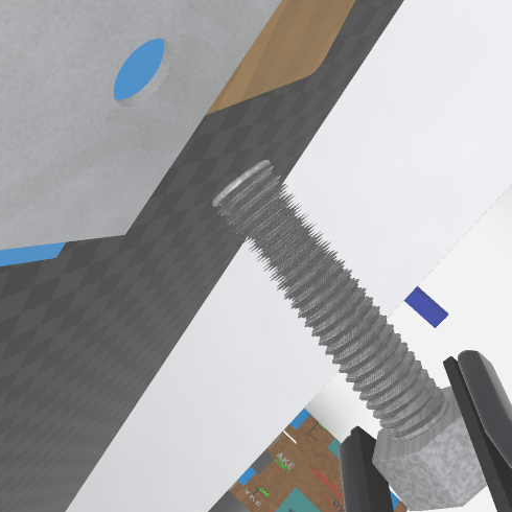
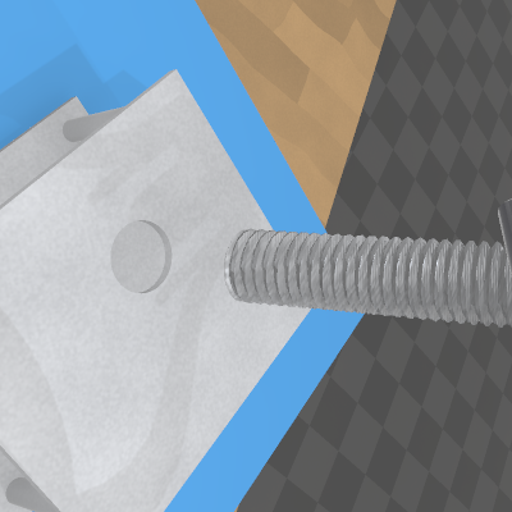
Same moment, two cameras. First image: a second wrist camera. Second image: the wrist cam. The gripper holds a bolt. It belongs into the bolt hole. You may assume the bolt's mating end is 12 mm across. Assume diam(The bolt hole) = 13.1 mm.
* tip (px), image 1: [239, 181]
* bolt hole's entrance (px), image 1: [143, 73]
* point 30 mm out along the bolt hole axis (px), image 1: [274, 191]
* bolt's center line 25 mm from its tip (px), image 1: [331, 303]
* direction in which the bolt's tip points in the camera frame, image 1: [-0.61, -0.79, -0.08]
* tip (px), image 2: [242, 265]
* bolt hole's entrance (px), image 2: [142, 256]
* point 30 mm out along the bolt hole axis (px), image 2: [258, 252]
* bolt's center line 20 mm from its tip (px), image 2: [355, 273]
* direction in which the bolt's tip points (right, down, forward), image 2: [-0.91, -0.01, 0.41]
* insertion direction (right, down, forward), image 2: [-0.77, 0.09, 0.63]
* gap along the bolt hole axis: 24 mm
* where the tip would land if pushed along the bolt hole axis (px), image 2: [151, 267]
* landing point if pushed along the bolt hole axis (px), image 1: [136, 87]
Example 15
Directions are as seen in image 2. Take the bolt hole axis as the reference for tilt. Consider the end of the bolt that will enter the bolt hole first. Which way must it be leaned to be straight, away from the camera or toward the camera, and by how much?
Away from the camera, 15°
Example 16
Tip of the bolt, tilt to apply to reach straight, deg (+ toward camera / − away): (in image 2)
-15°
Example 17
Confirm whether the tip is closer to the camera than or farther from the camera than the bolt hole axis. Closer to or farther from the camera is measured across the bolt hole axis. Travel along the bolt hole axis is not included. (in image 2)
farther
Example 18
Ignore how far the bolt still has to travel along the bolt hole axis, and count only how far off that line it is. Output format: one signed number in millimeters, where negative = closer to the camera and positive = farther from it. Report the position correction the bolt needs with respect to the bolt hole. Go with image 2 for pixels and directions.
-2
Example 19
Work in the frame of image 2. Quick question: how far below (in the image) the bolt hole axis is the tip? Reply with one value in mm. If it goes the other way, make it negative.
2
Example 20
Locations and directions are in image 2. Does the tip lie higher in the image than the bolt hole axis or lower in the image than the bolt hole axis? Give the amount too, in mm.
2 mm lower
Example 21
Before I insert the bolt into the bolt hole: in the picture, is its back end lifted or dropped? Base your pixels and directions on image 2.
Dropped
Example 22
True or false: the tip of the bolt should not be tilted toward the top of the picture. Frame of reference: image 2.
True
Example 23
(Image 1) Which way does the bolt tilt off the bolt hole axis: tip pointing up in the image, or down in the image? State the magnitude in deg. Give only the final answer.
11° up
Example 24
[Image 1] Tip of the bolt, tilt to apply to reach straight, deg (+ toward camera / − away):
-12°
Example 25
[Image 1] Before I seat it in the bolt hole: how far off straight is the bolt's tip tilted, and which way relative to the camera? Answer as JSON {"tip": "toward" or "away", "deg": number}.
{"tip": "toward", "deg": 12}
